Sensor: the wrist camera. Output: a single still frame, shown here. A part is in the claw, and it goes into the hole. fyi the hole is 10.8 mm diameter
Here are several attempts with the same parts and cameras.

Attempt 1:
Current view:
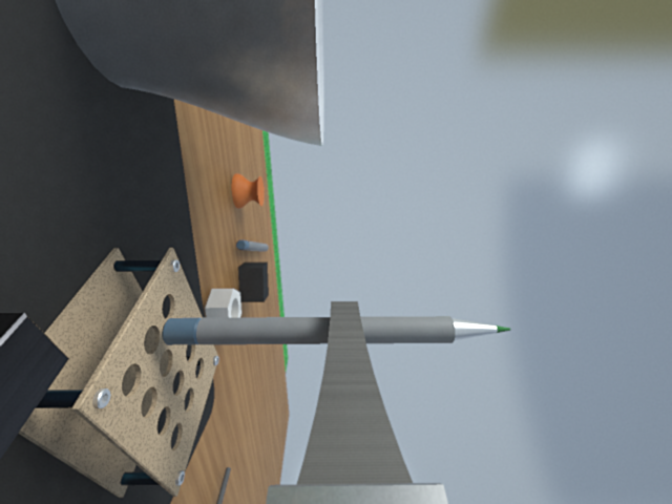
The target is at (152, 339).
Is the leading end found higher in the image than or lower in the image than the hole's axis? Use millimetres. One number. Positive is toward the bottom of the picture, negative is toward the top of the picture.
-3.0
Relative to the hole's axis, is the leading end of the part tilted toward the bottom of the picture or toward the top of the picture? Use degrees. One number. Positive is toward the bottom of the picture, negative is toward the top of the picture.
0
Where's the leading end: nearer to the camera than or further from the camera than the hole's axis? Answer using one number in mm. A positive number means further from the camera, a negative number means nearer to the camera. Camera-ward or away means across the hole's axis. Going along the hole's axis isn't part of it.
+0.7
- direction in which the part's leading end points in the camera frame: [-1.00, 0.00, -0.01]

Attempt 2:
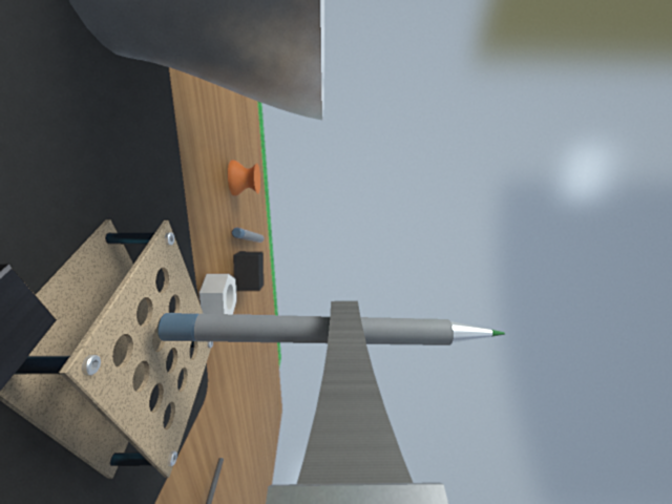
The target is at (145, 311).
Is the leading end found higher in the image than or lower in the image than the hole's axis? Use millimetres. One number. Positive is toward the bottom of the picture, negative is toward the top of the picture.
+5.4
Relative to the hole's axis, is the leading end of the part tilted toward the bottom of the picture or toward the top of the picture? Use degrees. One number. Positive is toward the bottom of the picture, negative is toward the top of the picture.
-1
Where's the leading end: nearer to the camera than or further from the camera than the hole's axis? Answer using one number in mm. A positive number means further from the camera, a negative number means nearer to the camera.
+2.6
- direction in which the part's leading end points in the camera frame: [-1.00, -0.04, -0.08]

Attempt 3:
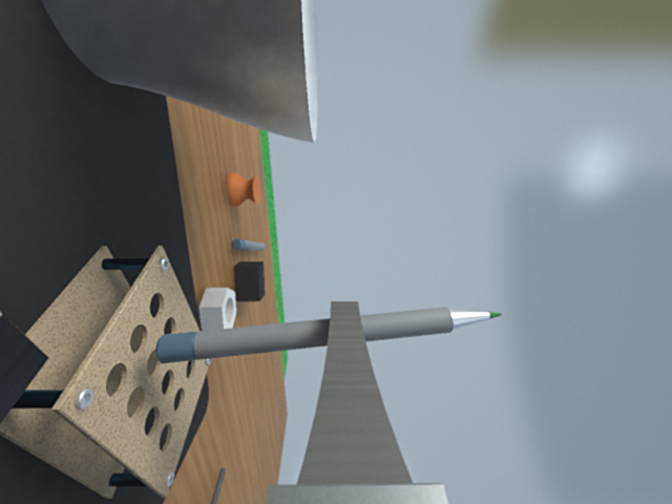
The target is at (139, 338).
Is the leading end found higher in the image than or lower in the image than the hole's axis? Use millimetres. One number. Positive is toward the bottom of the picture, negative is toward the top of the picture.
+3.8
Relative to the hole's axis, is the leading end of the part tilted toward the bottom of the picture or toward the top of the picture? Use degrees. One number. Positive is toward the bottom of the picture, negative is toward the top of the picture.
+5
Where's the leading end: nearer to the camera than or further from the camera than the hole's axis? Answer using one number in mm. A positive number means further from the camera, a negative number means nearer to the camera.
-3.2
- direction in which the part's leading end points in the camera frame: [-0.99, 0.07, -0.12]

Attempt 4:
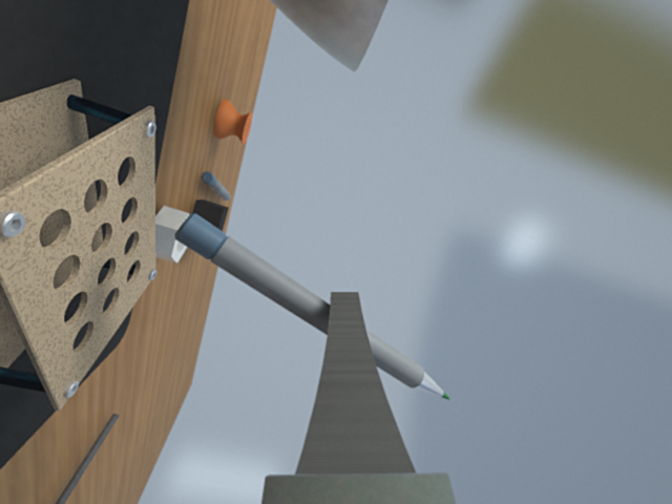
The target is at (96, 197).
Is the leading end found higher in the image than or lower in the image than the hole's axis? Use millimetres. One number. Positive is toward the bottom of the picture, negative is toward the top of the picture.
+0.5
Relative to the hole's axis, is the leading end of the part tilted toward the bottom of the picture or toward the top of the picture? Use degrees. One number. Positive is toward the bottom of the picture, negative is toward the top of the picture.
-18
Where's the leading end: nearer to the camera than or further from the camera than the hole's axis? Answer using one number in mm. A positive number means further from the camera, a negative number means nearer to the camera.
+3.7
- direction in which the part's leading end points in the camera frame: [-0.75, -0.57, -0.34]

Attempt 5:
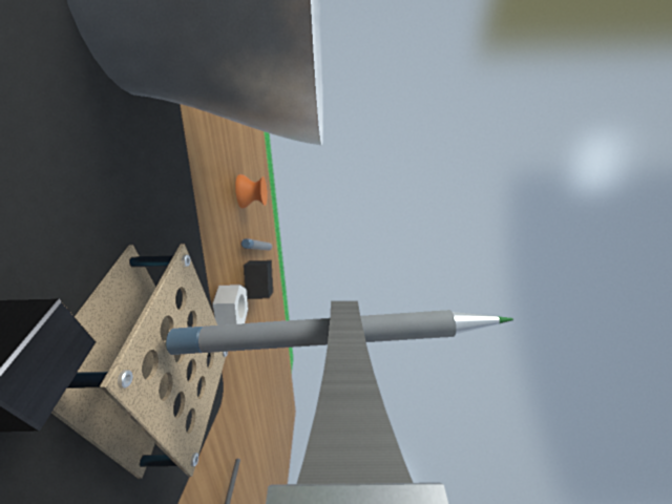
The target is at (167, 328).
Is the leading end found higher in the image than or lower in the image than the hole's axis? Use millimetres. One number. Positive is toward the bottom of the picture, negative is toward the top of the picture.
+5.1
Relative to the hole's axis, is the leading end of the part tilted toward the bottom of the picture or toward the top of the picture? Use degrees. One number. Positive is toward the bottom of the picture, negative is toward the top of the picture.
+2
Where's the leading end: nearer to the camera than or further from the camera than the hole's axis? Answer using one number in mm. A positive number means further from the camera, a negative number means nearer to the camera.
-4.7
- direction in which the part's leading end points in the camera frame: [-1.00, 0.07, 0.02]

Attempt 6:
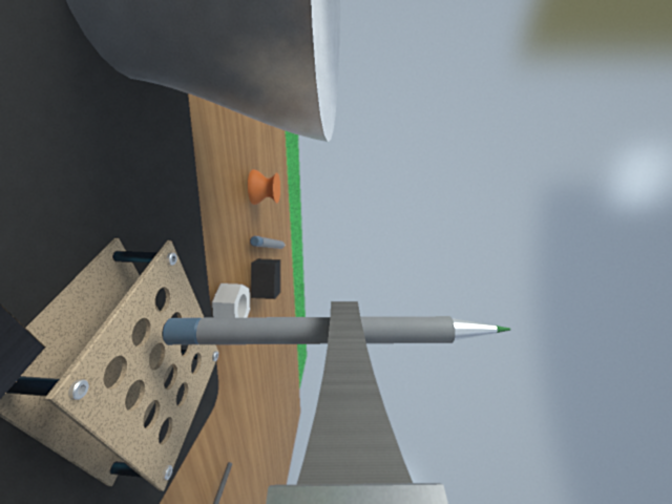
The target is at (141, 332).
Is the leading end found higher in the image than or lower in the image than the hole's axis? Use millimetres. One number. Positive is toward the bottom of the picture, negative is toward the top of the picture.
-0.9
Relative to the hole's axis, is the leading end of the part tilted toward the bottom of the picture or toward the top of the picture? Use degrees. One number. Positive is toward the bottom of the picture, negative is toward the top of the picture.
+4
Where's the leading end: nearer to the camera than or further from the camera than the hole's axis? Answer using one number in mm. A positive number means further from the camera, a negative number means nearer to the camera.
+3.0
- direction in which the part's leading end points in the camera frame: [-1.00, 0.00, -0.01]

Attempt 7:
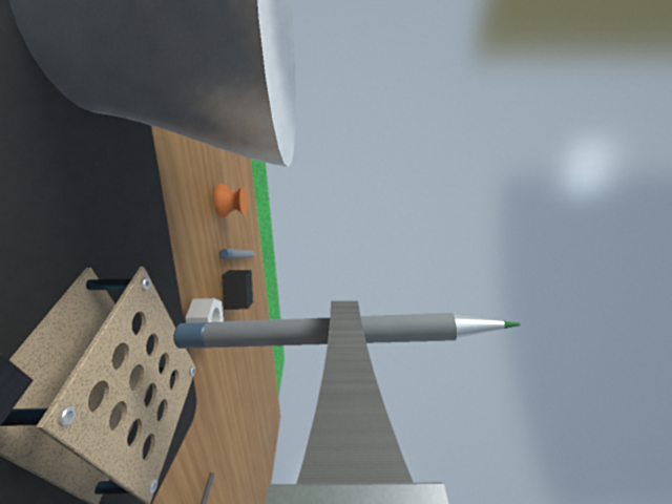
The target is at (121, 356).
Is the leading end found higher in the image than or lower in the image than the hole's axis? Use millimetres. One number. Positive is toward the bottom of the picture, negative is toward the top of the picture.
-7.7
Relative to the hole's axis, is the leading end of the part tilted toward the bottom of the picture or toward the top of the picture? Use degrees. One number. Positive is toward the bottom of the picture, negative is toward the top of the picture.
+1
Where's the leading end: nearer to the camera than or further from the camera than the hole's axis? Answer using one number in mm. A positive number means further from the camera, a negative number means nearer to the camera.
+1.5
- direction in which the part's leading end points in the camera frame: [-0.99, 0.06, 0.12]

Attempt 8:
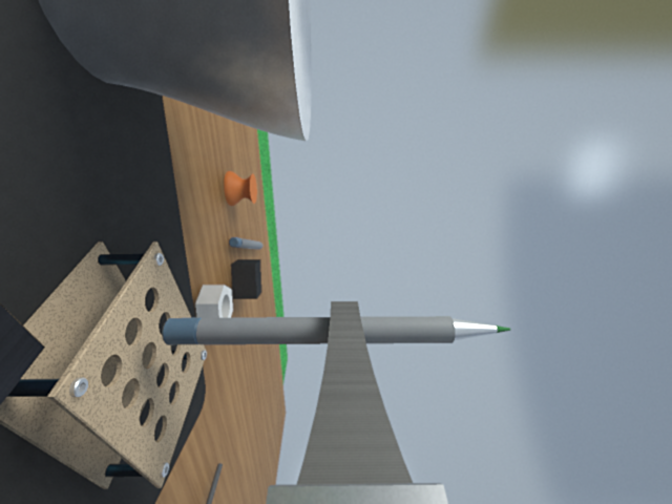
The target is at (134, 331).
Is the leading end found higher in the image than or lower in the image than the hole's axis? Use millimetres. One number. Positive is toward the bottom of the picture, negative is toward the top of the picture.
0.0
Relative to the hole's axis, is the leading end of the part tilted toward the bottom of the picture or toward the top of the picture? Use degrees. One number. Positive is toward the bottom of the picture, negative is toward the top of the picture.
0
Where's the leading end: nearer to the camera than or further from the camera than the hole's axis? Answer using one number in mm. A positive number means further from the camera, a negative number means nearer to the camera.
0.0
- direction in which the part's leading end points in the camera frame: [-1.00, 0.00, -0.01]
